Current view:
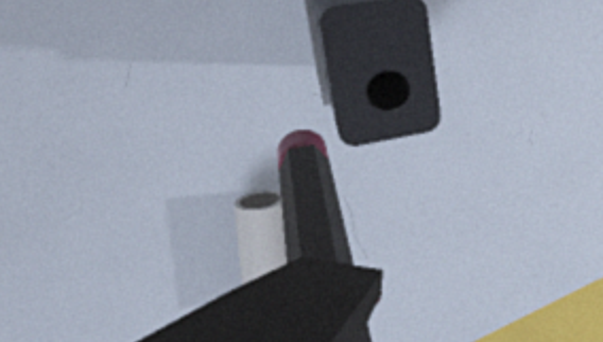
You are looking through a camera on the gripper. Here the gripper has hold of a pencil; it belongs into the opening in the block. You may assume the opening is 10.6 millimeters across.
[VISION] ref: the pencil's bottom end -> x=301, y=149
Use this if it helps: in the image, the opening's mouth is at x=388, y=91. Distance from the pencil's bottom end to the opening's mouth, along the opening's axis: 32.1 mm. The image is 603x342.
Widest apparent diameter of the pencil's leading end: 39 px
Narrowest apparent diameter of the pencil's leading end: 34 px
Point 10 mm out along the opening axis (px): x=394, y=103
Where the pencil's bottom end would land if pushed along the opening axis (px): x=295, y=101

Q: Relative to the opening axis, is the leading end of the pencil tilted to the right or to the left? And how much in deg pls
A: 1 degree left

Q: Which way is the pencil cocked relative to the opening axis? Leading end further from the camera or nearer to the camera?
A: Further

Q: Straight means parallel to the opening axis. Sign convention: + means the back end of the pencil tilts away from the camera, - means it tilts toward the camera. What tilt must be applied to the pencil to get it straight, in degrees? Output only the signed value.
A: +3

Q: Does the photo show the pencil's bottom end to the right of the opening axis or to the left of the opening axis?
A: Left

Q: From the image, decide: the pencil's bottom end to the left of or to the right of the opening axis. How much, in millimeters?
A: 21.4 mm left

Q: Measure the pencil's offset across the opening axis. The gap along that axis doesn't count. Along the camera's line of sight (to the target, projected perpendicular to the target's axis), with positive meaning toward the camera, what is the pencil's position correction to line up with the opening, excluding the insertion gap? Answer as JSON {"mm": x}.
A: {"mm": -3.5}
